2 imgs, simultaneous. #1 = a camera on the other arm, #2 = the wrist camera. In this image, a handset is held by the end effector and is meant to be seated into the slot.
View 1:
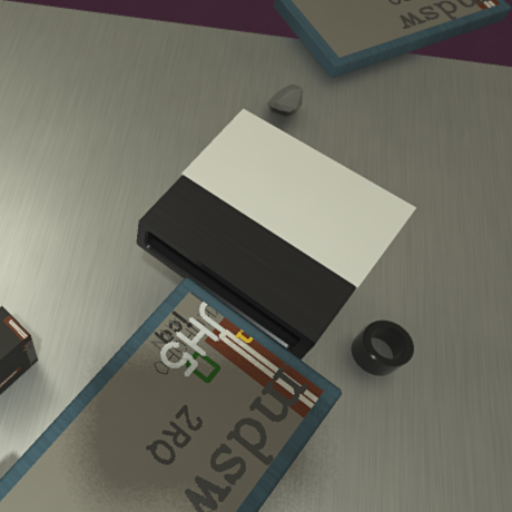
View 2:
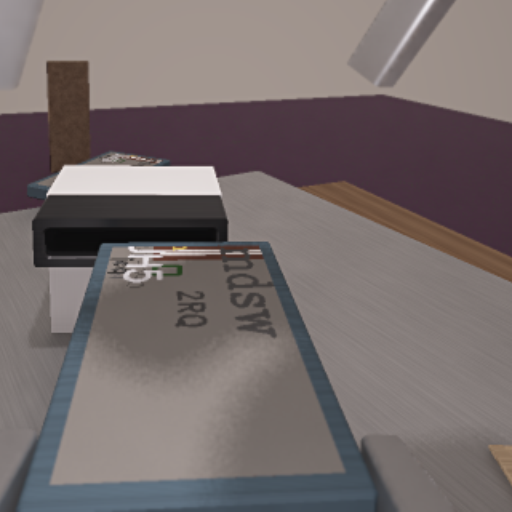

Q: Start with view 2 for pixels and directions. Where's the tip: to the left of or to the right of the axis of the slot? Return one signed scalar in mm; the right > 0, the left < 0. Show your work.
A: Tip at (186, 253), slot at (131, 242)
Gap along the axis ≈ 4.3 mm
Pushed straight in, it lands at (185, 248)
Its miss has a component of 53.8 px to the right
Scale that way ≈ 2.48 px/mm
Offset = 53.8 / 2.48 = 21.7 mm
Final answer: 21.7
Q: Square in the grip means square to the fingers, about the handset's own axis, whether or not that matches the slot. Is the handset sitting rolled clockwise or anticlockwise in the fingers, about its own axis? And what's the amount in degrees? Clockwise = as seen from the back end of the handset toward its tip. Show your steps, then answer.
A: Across its tip, its midline runs from (103, 254) to (266, 252)
Square in the fingers, that would run from (103, 254) to (266, 252)
So it's rolled about 0°
Final answer: 0°
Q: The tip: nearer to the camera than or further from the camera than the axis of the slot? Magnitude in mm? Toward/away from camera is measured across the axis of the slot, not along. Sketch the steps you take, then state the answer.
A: View 2: tip at (186, 253), slot at (131, 242)
View 1: tip at (258, 334), slot at (217, 288)
Let g be the gap along the axis, d the offset away from view 2's camera, and s the offset to the right in view 2
s ≈ 21.7 mm
In view 2 it looks 1.9 mm out along the axis: 0.42 g + 0.9 d - 0.1 s = 1.9
In view 1 it looks 3.8 mm out along the axis: 0.9 g + 0.42 d - 0.05 s = 3.8
Solving: g = 4.2 mm, d = 2.5 mm
Final answer: 2.5 mm further
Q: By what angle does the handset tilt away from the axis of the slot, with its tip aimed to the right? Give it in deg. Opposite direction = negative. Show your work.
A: Tip at (186, 253)
50 mm back along its center line: (189, 321)
If it were straight, that would be at (192, 325)
The difference has a component of 2.8 px to the left
At about 3.22 px/mm, that's 2.8 / 3.22 = 0.9 mm
Its back end leans asin(0.9 / 50) = 1° that way, so its tip points to the right
Final answer: 1
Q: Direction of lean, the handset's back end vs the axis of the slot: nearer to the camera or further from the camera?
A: nearer
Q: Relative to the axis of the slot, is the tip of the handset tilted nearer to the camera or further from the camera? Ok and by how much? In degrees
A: 2° further
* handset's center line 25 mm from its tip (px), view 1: (218, 383)
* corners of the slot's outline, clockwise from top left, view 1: (147, 231), (301, 339), (291, 350), (145, 245)
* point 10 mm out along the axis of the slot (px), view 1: (201, 307)
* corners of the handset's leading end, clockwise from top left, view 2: (103, 244), (266, 243), (266, 262), (103, 263)
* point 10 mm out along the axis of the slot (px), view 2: (130, 253)
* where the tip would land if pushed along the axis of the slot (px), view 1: (264, 326)
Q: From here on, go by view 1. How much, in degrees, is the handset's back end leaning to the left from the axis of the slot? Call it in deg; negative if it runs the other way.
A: 1
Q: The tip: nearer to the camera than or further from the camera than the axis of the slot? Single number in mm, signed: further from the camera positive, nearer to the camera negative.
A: 1.0
